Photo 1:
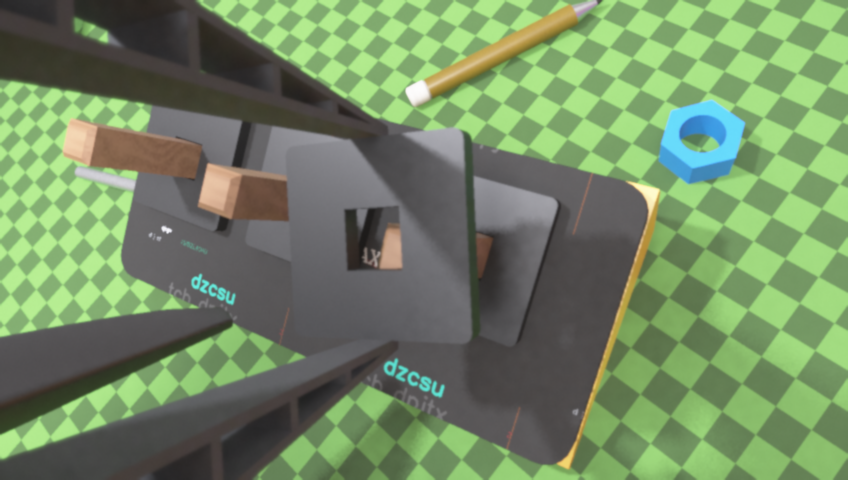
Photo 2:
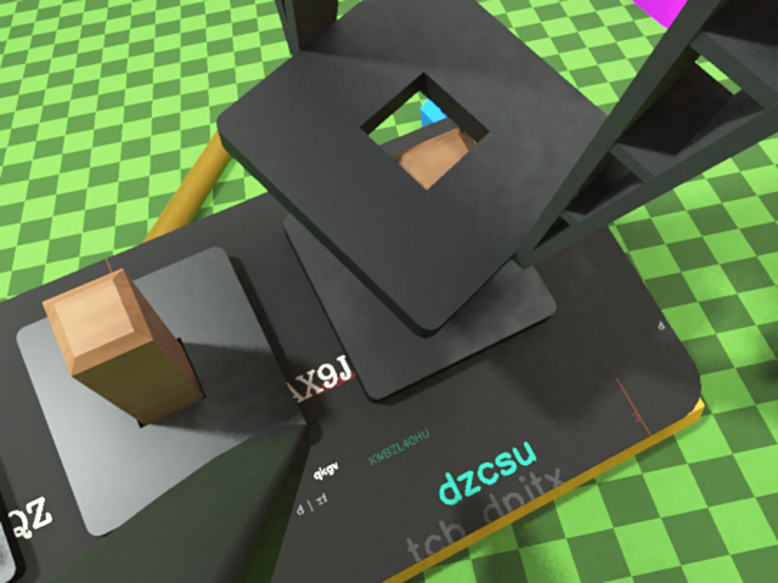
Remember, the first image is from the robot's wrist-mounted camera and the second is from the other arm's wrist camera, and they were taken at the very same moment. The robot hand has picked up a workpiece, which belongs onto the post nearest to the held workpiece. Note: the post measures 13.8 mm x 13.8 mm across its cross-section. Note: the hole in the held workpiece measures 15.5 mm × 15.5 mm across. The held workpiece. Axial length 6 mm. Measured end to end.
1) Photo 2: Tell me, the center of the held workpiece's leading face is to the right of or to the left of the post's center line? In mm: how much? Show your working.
Leading end at (420, 146), post at (447, 165)
Gap along the axis ≈ 3.8 mm
Pushed straight on, it lands at (418, 157)
Its miss has a component of 30.0 px left
Scale that way ≈ 5.61 px/mm
Offset = 30.0 / 5.61 = 5.3 mm
Final answer: left, 5.3 mm
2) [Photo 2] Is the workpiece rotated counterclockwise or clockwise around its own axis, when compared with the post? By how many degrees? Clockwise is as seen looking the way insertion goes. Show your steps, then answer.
Across its leading end, its midline runs from (320, 54) to (526, 244)
Matched to the post, that would run from (357, 33) to (489, 270)
So it's rolled about 19° counterclockwise
Final answer: counterclockwise, 19 degrees
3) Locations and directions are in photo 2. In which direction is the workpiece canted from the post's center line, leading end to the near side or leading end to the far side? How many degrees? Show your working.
Leading end at (420, 146)
10 mm back along its center line: (428, 117)
If it were straight, that would be at (427, 115)
The difference has a component of 1.9 px to the near side
At about 5.38 px/mm, that's 1.9 / 5.38 = 0.4 mm
Its tail end leans asin(0.4 / 10) = 2° that way, so its leading end points to the far side
Final answer: far side, 2 degrees
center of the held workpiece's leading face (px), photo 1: (384, 238)
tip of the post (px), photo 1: (400, 256)
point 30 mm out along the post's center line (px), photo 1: (338, 259)
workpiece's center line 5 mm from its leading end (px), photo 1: (374, 238)
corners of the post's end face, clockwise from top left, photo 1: (389, 232), (421, 243), (411, 280), (379, 268)
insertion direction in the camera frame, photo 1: [0.41, 0.00, 0.91]
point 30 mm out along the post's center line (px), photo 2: (476, 64)
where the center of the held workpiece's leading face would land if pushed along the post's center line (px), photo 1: (391, 238)
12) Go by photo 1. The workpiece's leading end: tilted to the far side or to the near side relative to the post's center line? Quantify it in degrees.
near side, 1 degree
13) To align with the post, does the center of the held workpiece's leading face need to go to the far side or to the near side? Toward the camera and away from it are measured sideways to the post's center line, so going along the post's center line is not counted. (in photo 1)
near side
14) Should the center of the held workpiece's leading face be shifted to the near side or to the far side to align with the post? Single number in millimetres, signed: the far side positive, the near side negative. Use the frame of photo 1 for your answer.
-2.5
